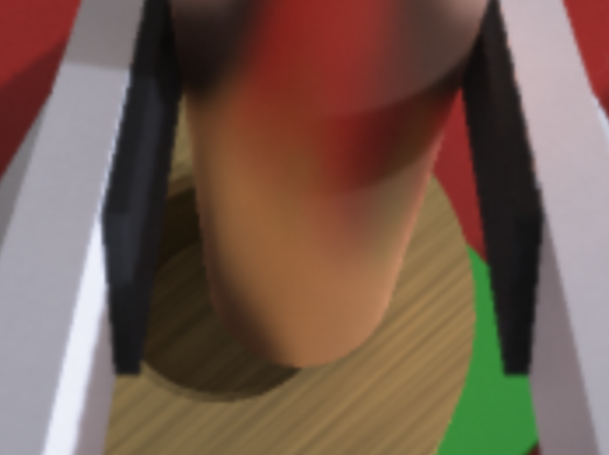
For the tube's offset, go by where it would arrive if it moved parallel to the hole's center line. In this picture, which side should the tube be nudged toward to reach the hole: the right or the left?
It should be nudged toward the left.
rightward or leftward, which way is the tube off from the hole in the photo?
rightward
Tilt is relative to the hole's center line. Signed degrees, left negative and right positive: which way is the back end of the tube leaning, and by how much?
+2°
